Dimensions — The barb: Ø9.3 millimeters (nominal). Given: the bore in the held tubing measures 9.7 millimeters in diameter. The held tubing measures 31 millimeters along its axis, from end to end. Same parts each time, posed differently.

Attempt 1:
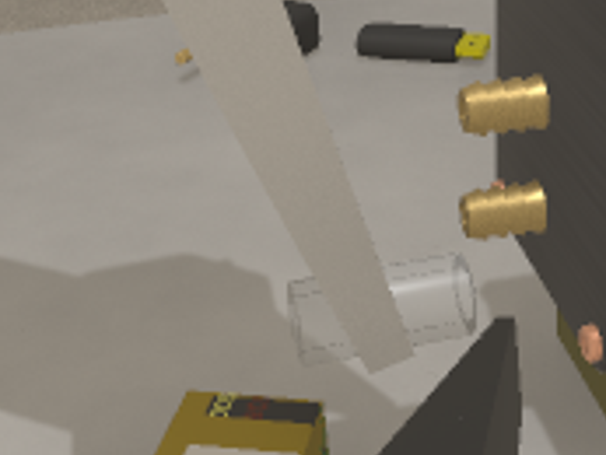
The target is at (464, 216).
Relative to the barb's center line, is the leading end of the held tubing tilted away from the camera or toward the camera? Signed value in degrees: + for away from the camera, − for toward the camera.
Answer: 2

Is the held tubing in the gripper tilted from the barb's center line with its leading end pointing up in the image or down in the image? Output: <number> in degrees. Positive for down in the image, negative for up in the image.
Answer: -1

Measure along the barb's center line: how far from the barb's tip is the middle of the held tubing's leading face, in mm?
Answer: 0 mm

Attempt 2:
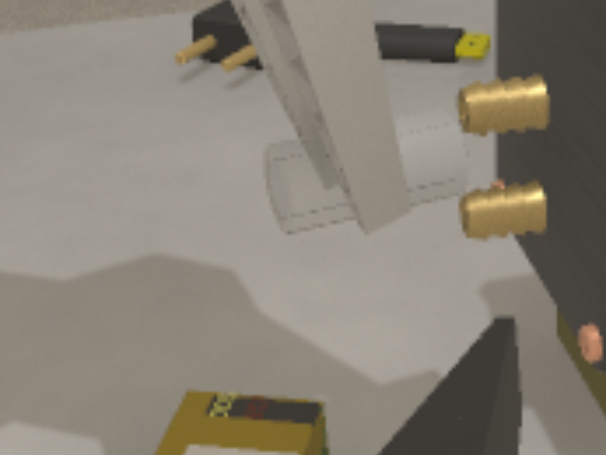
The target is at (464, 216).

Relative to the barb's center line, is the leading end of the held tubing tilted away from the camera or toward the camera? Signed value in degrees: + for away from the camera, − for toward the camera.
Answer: 10

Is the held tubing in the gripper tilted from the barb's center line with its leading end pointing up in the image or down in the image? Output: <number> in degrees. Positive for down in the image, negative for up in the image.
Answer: -4

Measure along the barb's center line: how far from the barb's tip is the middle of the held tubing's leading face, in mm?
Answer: 2 mm
